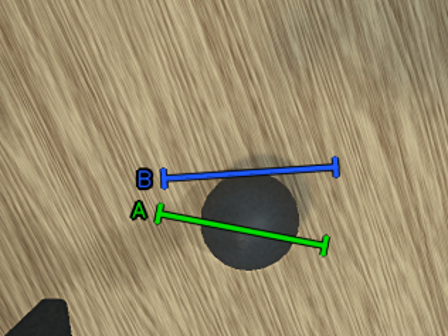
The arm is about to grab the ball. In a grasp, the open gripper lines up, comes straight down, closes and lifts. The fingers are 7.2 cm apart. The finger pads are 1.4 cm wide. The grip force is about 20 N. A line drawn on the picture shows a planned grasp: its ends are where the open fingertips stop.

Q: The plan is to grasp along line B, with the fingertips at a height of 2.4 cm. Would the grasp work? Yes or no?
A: No
